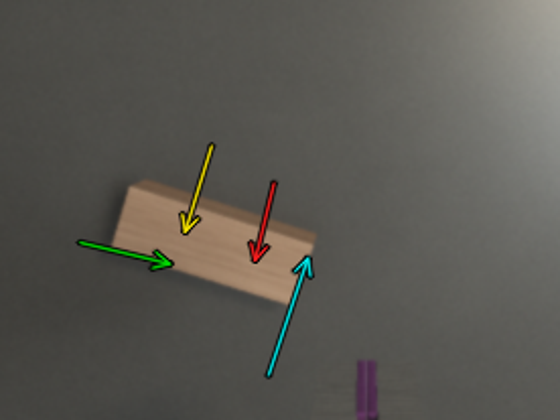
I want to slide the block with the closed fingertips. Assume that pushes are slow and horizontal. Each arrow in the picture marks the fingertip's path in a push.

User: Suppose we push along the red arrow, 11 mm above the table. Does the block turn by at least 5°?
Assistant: Yes.
